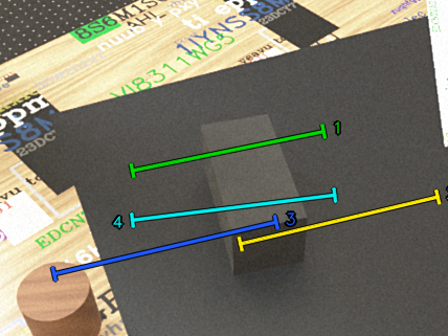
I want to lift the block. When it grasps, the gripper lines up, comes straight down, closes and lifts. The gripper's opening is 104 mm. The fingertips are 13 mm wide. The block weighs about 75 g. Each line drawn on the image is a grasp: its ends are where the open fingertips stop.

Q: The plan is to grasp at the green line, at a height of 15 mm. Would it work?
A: Yes
